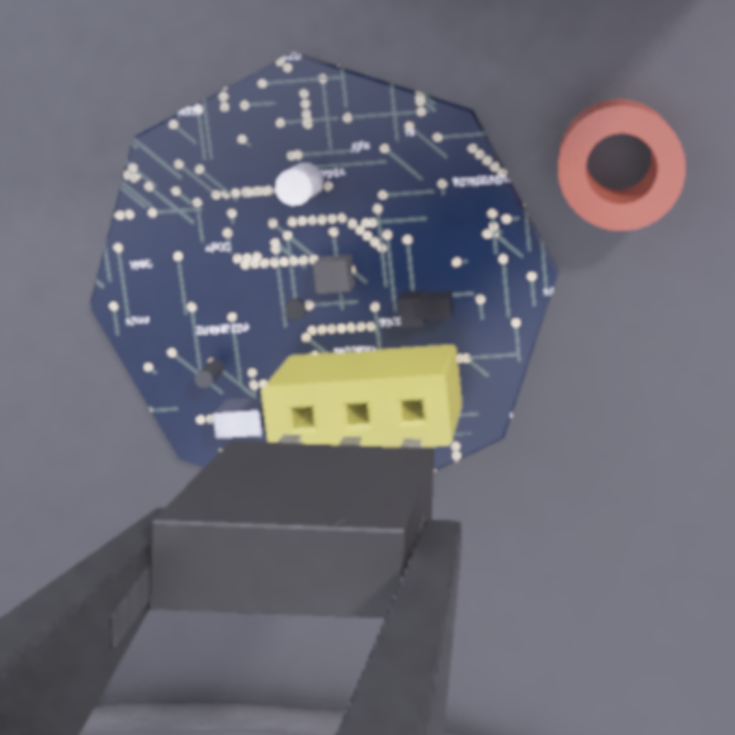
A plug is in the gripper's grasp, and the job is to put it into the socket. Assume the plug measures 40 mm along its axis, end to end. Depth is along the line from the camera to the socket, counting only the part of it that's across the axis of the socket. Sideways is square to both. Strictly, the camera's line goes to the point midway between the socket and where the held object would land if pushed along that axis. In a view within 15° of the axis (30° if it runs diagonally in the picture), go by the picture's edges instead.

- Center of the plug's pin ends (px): (352, 445)
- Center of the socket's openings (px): (356, 415)
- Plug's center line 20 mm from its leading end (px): (320, 498)
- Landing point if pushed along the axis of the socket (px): (369, 411)
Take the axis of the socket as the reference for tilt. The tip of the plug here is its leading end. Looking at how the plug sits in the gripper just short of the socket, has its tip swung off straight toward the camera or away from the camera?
Its tip has swung 6° away from the camera.
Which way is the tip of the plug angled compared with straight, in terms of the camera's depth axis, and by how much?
Away from the camera, 6°
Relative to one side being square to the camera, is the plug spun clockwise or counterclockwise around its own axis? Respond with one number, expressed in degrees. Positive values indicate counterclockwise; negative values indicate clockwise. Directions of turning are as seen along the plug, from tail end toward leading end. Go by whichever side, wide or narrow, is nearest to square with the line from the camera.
29
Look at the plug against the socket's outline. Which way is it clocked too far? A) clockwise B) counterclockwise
A
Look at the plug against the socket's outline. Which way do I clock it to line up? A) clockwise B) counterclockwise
B
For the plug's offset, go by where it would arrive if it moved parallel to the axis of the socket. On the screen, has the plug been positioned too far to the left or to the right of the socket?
It has been positioned too far to the right.
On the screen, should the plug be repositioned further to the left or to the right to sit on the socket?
It should be repositioned further to the left.
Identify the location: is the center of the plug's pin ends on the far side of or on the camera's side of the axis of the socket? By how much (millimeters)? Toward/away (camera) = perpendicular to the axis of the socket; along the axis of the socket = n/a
2.1 mm to the camera's side
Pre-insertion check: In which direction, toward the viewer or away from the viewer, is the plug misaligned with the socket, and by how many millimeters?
Toward the viewer, 2.1 mm
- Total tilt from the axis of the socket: 7°
